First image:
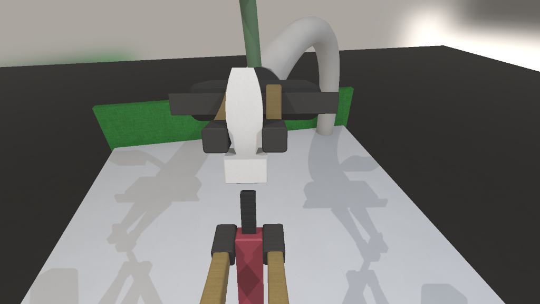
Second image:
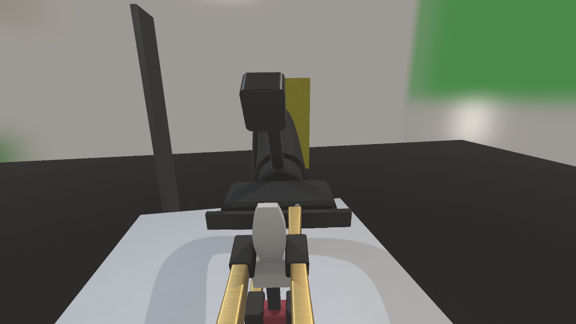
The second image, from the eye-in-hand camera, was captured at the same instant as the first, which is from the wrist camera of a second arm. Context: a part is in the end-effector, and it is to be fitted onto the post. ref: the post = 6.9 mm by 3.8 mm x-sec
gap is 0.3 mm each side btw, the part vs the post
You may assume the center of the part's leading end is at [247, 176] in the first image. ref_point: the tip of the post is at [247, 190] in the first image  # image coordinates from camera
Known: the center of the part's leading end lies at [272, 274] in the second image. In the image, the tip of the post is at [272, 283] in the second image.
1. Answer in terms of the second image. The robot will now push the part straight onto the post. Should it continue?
Yes. It's lined up and straight, so slide it straight on.
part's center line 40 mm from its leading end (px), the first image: [243, 81]
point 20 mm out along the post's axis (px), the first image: [246, 148]
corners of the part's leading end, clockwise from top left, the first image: [229, 169], [267, 169], [267, 183], [224, 184]
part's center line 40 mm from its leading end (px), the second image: [268, 214]
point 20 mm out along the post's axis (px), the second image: [271, 257]
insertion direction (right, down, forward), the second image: [0.01, 0.85, 0.52]
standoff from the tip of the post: 7 mm
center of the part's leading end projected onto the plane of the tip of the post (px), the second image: [272, 283]
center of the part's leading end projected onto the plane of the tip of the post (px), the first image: [247, 190]
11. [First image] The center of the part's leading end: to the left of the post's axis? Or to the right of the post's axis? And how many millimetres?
0 mm
